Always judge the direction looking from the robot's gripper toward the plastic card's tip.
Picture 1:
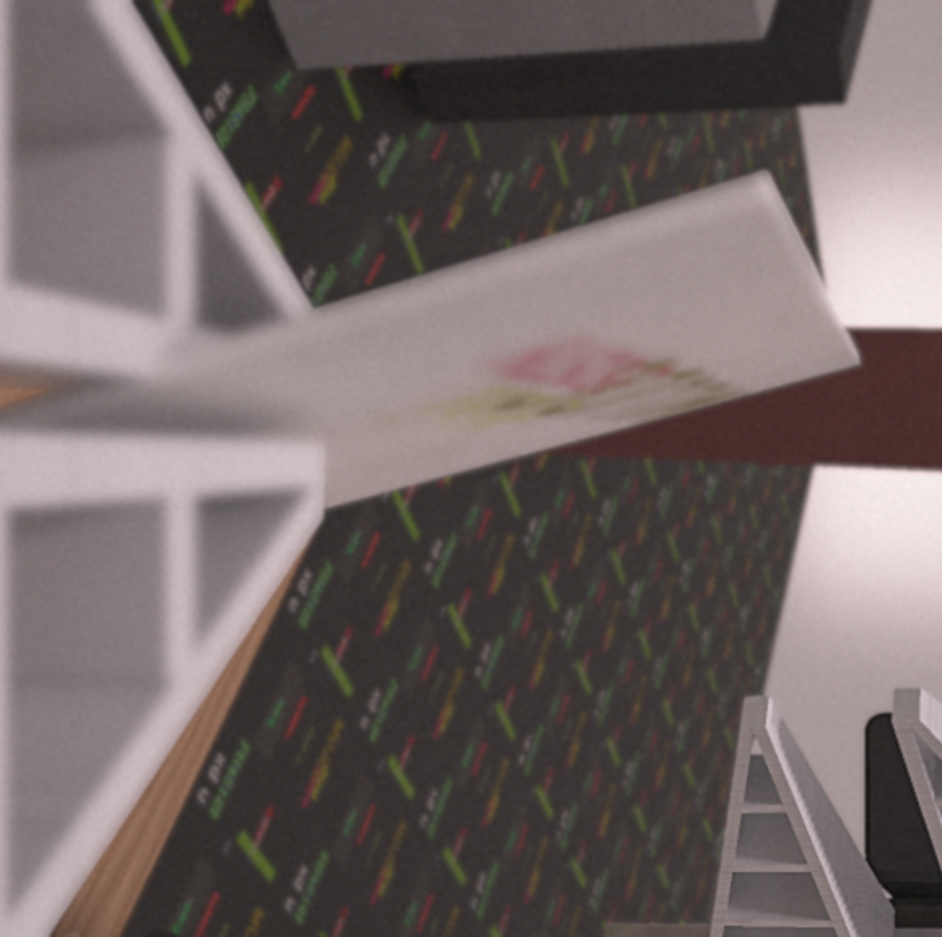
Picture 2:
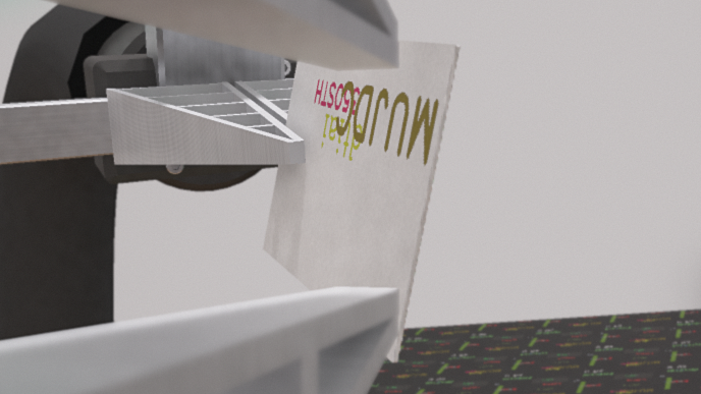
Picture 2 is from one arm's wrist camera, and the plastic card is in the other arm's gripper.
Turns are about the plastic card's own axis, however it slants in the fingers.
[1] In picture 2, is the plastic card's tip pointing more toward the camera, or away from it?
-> Toward
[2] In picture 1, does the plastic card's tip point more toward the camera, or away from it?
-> Away
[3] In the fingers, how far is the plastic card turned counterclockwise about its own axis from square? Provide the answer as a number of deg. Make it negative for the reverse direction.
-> +15
